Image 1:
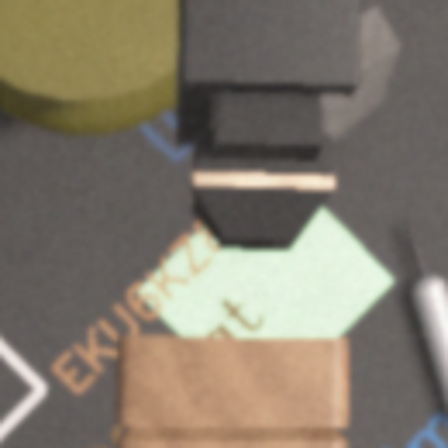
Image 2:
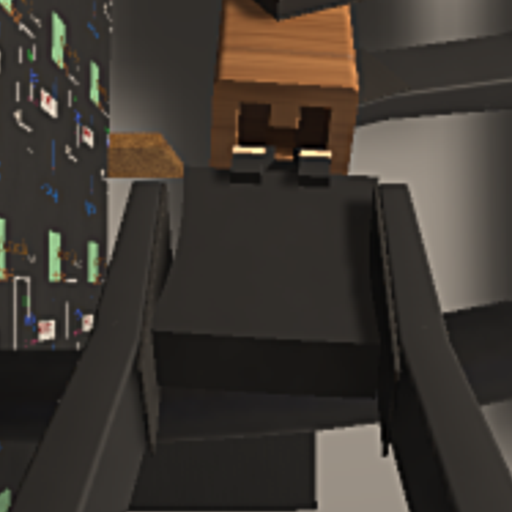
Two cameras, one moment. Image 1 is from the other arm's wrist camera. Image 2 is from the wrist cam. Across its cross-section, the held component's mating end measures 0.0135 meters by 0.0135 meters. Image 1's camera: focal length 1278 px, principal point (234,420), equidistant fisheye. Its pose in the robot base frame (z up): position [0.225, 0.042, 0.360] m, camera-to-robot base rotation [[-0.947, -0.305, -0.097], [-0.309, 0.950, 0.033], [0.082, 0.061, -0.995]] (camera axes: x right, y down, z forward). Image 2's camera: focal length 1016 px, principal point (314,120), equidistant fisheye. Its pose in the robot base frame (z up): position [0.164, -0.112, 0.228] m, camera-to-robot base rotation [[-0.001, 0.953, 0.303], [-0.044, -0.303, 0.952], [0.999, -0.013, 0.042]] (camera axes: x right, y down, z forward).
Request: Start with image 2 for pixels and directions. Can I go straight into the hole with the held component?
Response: Not yet. Tilt the held component's back end 4 degrees right, pivoting on its leading end. Twist it 3 degrees clockwise, as seen from its back end. Shift the held component 0.0026 m farther from the camera. Then slide it straight in.

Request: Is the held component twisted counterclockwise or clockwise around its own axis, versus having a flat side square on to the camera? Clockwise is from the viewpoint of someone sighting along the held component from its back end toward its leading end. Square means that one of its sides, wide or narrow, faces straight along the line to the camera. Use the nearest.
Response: Counterclockwise
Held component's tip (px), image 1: (258,245)
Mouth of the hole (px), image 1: (232,338)
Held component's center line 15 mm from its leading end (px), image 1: (259,105)
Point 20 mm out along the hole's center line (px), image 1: (233,146)
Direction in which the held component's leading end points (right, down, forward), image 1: [-0.01, 1.00, -0.02]
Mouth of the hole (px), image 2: (281,142)
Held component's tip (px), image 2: (283,167)
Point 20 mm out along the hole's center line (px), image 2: (282,227)
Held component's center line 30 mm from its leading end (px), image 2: (268,312)
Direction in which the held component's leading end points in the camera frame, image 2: [0.04, -0.57, 0.82]
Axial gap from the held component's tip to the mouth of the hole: 0.0096 m
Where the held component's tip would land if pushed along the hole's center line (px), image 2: (283,129)
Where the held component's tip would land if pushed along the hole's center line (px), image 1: (257,338)
